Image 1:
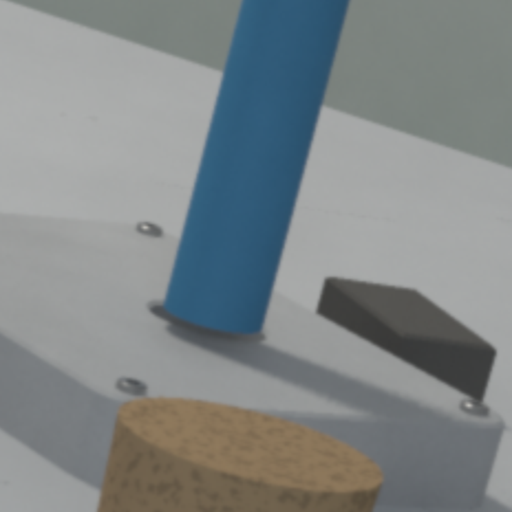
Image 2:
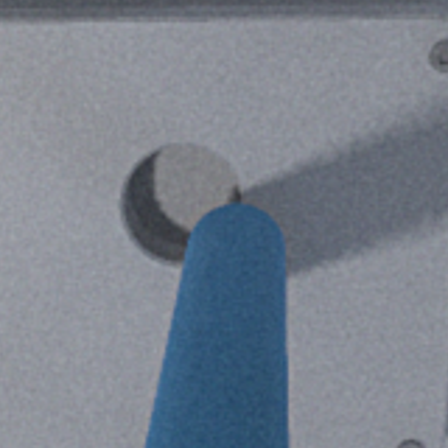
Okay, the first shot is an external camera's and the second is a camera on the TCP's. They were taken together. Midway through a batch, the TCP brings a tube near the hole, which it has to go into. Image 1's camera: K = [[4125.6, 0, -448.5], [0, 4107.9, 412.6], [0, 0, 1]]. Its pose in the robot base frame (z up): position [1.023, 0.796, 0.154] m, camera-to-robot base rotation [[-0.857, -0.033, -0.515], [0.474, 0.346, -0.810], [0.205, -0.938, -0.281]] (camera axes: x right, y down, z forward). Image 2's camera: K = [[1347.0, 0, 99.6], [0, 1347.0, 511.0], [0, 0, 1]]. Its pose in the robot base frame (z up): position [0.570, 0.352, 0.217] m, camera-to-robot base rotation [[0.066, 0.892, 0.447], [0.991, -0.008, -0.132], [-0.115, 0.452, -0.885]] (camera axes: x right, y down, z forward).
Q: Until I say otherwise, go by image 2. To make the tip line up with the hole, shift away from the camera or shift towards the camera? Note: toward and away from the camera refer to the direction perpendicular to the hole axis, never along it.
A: Towards
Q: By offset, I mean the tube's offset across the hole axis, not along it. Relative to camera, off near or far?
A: Far
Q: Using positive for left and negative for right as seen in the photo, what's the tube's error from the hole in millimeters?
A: -9 mm
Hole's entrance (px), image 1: (208, 320)
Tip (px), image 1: (212, 317)
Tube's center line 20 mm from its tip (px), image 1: (246, 187)
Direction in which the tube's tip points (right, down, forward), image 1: [-0.20, 0.94, 0.28]
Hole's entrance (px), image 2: (182, 206)
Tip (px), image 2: (236, 252)
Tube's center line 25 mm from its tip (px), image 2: (231, 304)
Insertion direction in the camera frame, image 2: [0.11, -0.45, 0.88]
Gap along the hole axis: 3 mm
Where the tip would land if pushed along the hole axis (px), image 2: (236, 246)
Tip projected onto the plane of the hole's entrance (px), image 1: (207, 336)
